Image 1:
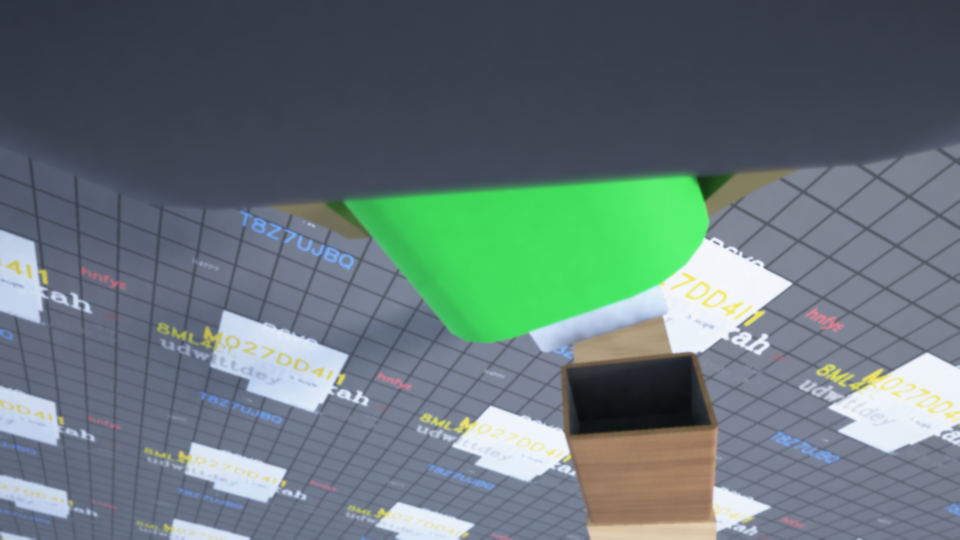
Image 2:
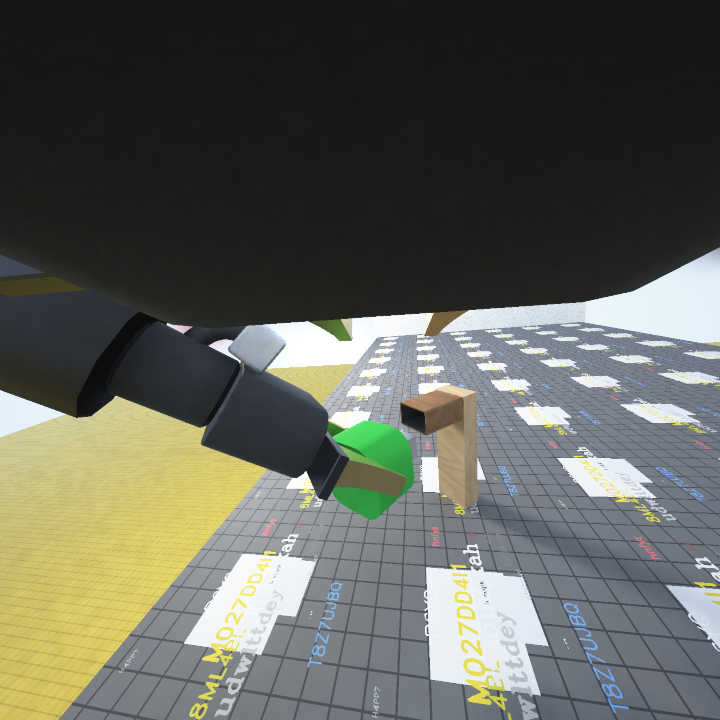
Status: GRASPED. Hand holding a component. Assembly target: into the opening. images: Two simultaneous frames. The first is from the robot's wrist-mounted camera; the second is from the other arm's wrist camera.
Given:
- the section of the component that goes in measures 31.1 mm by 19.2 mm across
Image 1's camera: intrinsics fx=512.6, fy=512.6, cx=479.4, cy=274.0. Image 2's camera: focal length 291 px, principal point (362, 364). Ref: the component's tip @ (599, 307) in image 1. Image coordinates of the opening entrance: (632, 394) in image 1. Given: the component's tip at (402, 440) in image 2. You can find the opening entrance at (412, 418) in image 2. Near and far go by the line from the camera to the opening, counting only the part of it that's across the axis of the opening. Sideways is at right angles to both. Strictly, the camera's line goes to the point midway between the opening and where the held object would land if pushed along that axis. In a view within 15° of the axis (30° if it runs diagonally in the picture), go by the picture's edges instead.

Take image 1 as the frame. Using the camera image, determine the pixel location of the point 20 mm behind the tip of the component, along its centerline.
(568, 250)
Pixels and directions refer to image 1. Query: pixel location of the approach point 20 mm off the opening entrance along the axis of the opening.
(625, 341)
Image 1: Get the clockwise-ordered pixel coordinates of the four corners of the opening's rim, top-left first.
(565, 368), (691, 355), (711, 425), (569, 435)
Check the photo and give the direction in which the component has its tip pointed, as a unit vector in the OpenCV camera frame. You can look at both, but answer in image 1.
[0.48, 0.68, 0.55]
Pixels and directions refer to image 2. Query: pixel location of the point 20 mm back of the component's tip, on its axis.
(388, 450)
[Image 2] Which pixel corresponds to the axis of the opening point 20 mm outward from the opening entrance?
(395, 424)
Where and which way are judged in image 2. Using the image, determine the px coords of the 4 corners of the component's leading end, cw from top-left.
(388, 427), (415, 434), (417, 454), (390, 446)
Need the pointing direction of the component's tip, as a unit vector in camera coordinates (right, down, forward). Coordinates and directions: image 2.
[0.69, -0.24, 0.68]
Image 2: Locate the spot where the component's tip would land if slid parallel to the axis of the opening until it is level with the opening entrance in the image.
(417, 434)
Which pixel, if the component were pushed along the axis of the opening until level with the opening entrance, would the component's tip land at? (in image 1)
(606, 351)
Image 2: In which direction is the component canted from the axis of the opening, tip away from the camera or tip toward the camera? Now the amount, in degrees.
Away, 11 degrees
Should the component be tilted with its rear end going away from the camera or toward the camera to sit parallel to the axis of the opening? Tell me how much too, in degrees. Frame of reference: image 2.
Away, 11 degrees
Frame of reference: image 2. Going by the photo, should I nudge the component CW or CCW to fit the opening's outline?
Nudge it 2° CW.
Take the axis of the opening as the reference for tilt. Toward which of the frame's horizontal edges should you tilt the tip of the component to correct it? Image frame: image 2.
Toward the bottom edge
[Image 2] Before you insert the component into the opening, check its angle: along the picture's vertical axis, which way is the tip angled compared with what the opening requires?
Up
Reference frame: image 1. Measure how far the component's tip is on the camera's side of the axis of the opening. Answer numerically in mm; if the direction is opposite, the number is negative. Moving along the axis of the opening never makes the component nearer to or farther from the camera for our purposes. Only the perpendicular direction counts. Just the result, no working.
-14
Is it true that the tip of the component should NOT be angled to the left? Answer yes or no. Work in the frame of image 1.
no
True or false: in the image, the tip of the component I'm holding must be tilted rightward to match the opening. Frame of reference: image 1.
False
